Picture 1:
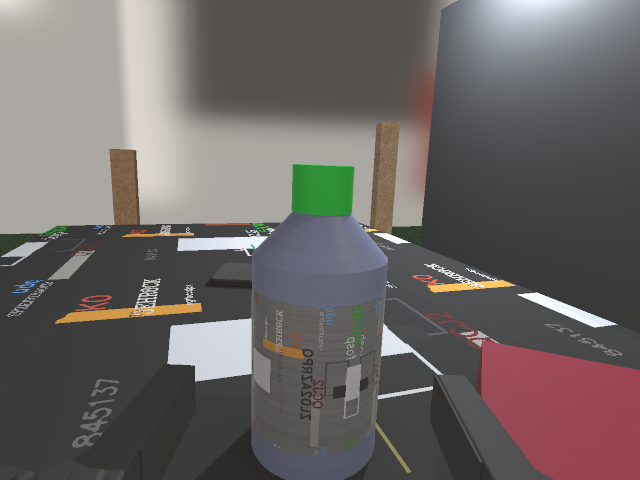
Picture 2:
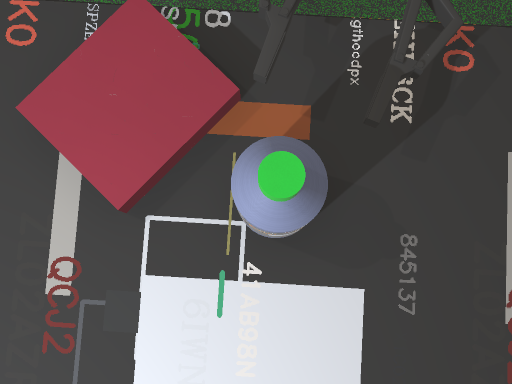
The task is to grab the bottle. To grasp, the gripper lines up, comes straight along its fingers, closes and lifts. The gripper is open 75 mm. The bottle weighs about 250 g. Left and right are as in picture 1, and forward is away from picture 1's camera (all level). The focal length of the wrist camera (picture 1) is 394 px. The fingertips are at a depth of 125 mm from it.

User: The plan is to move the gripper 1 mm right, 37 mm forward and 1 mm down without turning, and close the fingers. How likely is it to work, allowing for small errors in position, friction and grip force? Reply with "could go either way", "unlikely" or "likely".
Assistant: unlikely
